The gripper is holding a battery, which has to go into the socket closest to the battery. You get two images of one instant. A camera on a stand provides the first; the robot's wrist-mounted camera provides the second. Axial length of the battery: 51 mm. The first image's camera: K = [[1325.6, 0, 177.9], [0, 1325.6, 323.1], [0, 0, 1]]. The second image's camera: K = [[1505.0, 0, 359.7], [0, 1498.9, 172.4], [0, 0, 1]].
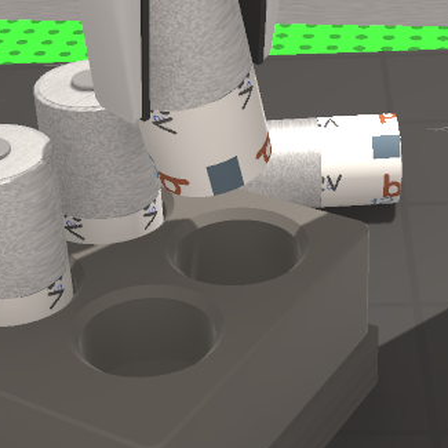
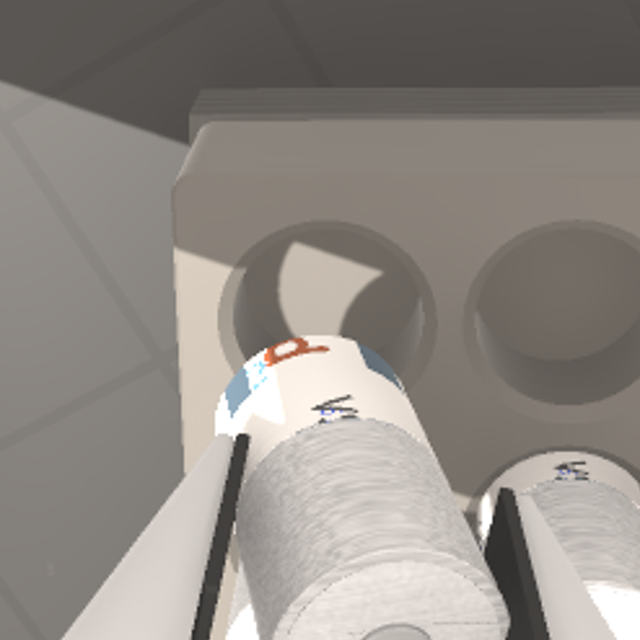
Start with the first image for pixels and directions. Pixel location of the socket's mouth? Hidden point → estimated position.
[236, 244]

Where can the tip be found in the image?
[212, 158]

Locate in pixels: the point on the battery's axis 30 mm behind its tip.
[180, 42]

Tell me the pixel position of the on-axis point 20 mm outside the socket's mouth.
[232, 165]

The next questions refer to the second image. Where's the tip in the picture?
[311, 421]

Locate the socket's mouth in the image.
[327, 323]

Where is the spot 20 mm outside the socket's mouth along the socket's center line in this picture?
[320, 382]

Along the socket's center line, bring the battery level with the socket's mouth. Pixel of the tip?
[318, 361]

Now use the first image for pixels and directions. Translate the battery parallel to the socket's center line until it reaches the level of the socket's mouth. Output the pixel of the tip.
[217, 235]

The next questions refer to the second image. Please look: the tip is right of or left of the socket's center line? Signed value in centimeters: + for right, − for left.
-0.06

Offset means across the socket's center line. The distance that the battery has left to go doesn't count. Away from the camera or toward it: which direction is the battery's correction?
Toward the camera.

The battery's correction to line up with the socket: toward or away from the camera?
Toward

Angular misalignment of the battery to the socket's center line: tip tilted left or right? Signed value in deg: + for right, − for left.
-13

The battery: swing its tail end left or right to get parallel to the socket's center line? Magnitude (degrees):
Left, 13 degrees

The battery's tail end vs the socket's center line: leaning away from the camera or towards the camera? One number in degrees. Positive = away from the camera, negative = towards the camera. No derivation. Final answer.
1

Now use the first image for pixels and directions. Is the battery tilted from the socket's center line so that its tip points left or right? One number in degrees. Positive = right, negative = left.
9
